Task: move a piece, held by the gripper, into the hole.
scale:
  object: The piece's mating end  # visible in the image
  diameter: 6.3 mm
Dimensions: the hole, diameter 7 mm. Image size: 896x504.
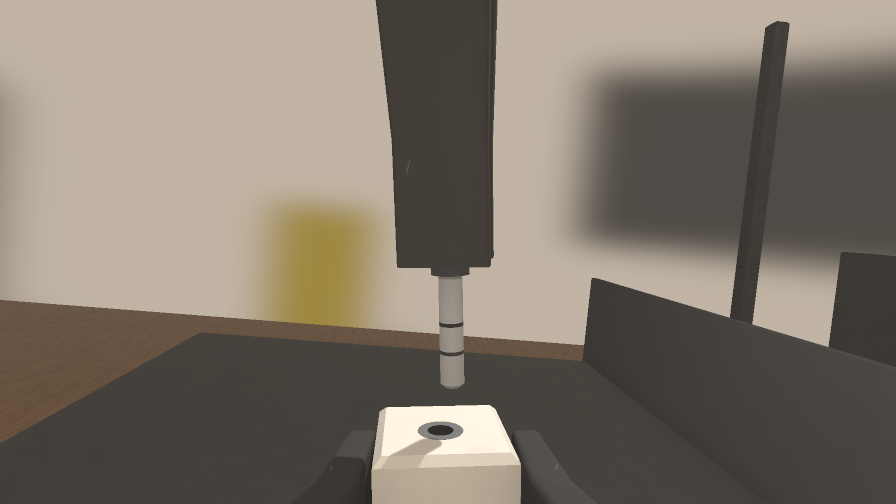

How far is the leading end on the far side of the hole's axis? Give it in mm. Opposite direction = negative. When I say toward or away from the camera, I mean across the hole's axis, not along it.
-0.5
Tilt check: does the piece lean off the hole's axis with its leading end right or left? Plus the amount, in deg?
1° right
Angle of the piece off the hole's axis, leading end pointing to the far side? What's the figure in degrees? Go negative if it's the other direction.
2
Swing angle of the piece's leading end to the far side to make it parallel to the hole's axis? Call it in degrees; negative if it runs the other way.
-2
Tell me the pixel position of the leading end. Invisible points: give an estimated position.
(452,385)
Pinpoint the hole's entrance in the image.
(440,430)
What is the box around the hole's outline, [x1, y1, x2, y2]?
[427, 425, 453, 435]
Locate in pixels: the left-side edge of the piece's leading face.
(444,385)
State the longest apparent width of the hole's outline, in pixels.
26
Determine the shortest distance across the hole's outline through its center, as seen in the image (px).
11
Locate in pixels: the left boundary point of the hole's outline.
(427,430)
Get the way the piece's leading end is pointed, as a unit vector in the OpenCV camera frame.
[0.02, 1.00, 0.09]
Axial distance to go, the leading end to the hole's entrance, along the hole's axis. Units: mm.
12.3 mm
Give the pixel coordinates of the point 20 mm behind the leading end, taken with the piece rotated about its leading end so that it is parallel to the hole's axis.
(452,311)
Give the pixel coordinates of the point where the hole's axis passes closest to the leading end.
(440,385)
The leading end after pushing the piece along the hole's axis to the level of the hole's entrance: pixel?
(452,431)
